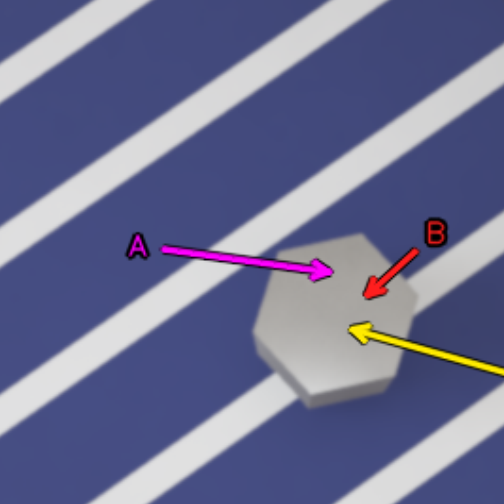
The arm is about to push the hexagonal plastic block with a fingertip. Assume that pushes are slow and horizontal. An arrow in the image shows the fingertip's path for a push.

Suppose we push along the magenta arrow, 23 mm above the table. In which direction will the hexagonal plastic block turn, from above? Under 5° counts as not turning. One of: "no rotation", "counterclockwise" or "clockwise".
clockwise
